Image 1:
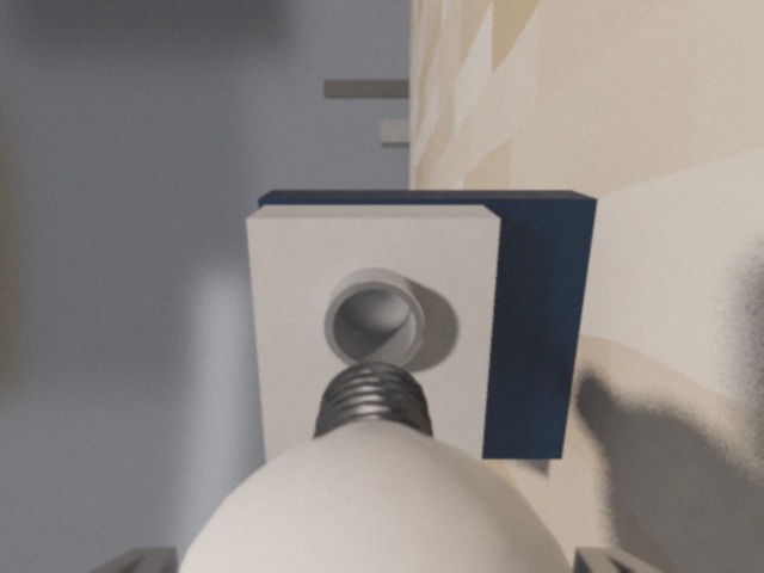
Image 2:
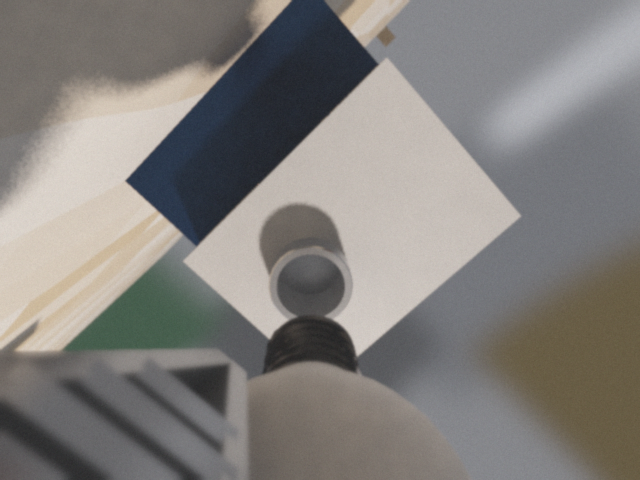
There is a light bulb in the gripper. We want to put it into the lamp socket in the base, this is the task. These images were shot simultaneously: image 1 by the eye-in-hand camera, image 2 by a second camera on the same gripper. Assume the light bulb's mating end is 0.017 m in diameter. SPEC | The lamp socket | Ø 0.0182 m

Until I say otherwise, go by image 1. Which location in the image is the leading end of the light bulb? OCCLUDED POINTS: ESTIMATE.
(373, 407)

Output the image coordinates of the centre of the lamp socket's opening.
(374, 328)

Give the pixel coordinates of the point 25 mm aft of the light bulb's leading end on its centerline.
(374, 530)

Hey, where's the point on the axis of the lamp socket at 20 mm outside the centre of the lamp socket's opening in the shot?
(373, 370)

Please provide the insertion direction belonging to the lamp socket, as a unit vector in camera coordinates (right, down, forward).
[0.00, -0.31, 0.95]

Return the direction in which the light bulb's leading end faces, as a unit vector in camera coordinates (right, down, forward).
[-0.01, -0.30, 0.95]

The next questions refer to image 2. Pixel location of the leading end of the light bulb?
(311, 353)

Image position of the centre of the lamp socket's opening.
(310, 287)

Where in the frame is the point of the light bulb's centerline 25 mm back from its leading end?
(311, 453)

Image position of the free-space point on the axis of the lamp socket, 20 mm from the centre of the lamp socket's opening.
(312, 320)

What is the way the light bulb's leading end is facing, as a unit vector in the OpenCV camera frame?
[-0.01, -0.26, 0.97]

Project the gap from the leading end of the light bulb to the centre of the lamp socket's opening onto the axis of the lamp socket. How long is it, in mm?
33.2 mm

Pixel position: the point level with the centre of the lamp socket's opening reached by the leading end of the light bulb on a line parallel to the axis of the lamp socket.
(309, 288)

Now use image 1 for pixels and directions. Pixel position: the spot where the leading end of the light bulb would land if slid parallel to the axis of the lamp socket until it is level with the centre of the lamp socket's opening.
(374, 326)

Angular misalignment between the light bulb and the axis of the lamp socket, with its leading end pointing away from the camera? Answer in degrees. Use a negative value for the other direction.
0.8

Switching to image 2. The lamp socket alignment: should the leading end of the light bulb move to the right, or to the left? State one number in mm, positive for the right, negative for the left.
0.4
